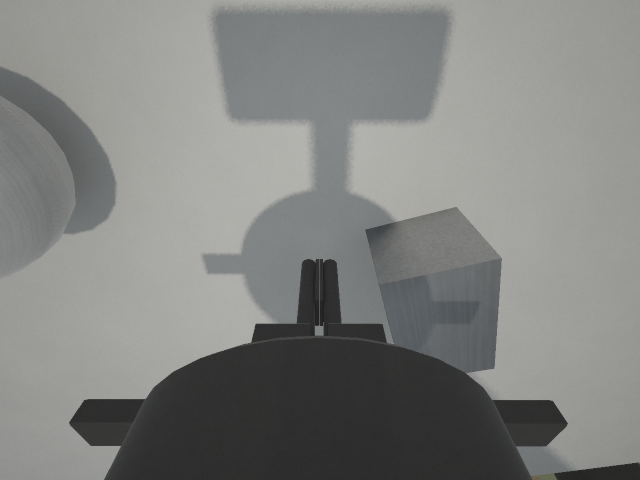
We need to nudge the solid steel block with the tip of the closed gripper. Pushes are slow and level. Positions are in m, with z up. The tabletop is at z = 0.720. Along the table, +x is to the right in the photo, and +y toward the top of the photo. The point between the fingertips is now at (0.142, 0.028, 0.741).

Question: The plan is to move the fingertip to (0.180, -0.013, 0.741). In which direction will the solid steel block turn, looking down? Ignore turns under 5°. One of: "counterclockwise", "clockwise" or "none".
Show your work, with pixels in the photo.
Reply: The push goes from (319, 271) to (396, 335).
In the photo, it goes mostly right.
The center of mass is at (429, 298).
The push's line passes below the center of mass.
Pushing right, below the center of mass, turns it counterclockwise.
Answer: counterclockwise
